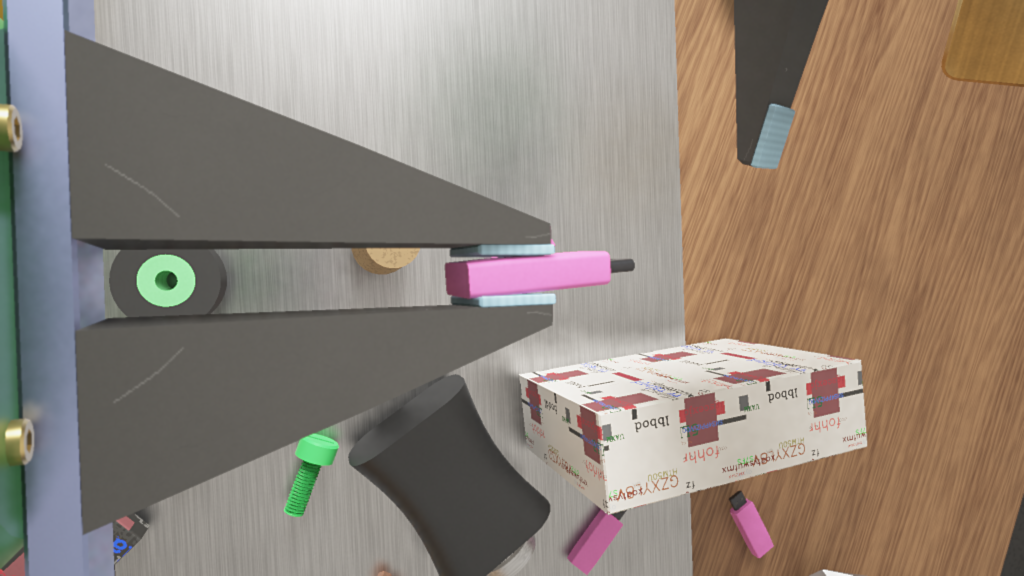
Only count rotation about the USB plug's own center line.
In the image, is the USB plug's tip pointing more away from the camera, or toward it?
Away
